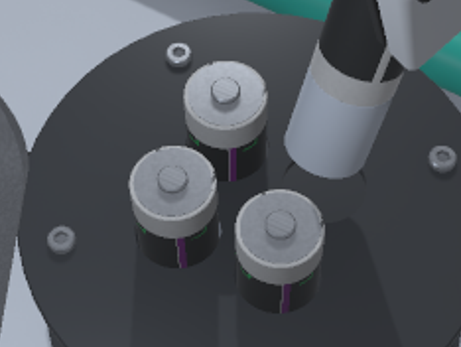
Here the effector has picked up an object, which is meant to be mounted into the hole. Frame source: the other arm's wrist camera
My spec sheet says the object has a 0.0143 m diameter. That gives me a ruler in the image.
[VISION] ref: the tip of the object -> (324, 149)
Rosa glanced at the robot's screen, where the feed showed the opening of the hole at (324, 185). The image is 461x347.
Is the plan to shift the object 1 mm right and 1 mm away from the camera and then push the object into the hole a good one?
No. That move goes the wrong way. Tilt the object's back end 11.1 degrees left and 14.2 degrees towards the camera, pivoting on its tip. Shift the object 1 mm right and 1 mm towards the camera. Then slide it straight in.
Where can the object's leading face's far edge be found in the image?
(326, 120)
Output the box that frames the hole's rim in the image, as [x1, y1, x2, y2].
[281, 149, 366, 222]
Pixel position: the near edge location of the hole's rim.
(320, 222)
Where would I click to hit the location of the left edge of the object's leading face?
(284, 138)
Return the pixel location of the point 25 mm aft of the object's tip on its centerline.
(368, 36)
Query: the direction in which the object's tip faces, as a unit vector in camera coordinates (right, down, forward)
[-0.20, 0.64, 0.74]
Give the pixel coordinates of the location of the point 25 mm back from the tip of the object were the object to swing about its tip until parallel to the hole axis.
(334, 60)
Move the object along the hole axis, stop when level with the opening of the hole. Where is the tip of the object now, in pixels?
(321, 181)
